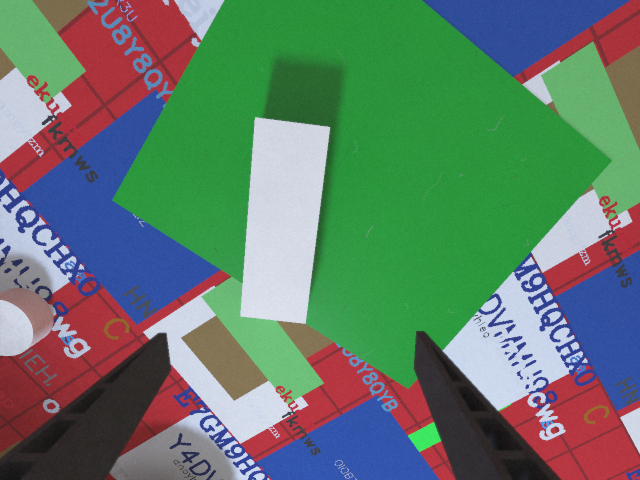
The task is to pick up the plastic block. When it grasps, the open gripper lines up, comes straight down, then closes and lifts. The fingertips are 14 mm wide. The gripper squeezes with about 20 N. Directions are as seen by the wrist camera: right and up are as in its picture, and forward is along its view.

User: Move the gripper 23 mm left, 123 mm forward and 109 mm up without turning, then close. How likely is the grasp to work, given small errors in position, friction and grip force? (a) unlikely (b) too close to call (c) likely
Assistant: c

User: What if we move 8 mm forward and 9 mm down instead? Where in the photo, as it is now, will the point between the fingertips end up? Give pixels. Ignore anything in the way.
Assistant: (293, 368)

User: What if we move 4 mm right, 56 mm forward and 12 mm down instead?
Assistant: (309, 339)

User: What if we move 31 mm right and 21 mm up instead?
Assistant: (385, 287)

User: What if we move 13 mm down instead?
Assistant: (291, 389)

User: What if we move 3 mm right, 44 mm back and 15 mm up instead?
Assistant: (288, 341)

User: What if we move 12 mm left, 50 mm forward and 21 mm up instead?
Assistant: (274, 272)

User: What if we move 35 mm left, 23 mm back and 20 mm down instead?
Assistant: (154, 454)

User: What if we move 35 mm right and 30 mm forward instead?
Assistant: (381, 328)
